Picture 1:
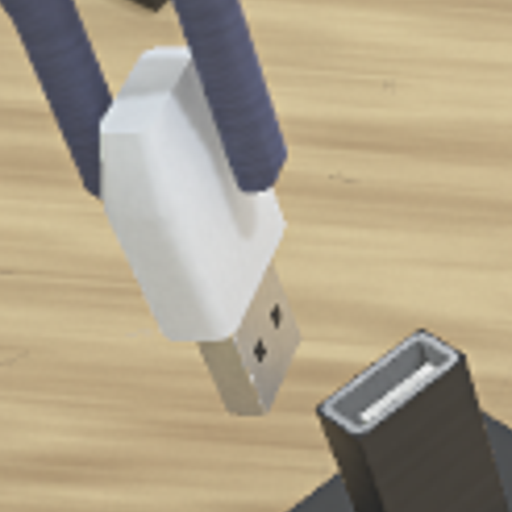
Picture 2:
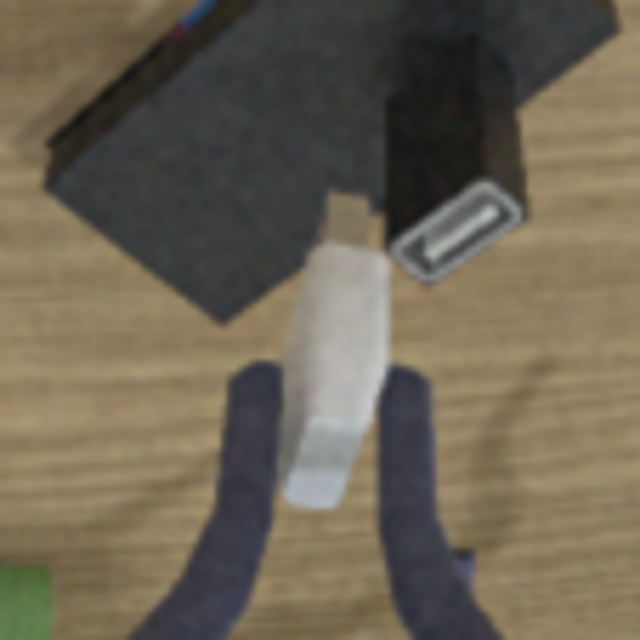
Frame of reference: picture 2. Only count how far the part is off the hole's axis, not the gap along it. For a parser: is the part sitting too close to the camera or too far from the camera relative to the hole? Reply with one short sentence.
It is too close to the camera.

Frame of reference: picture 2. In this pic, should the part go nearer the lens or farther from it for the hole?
Farther

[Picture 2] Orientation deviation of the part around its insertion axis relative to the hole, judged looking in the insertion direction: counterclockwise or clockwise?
counterclockwise

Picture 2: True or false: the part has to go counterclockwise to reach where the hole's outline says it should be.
False.

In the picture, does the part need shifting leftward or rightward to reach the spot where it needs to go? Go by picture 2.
It needs shifting rightward.

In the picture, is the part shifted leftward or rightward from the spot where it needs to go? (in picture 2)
It's shifted leftward.

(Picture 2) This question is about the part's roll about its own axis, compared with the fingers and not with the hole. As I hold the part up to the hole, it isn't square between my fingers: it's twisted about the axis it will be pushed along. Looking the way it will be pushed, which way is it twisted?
Clockwise

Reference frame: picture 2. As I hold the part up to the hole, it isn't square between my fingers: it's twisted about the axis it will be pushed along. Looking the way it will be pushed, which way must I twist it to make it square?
Counterclockwise
